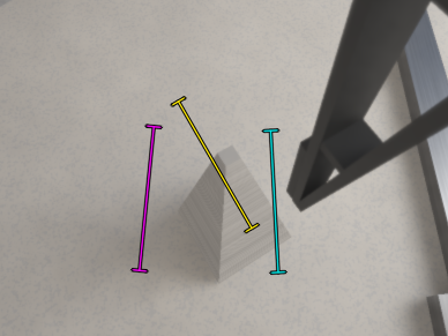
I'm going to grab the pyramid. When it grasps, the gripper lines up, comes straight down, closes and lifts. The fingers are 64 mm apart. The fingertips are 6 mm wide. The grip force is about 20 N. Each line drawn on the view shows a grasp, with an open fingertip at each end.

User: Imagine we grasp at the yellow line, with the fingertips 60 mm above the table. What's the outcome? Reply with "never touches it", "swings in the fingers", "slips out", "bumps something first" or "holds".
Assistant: holds
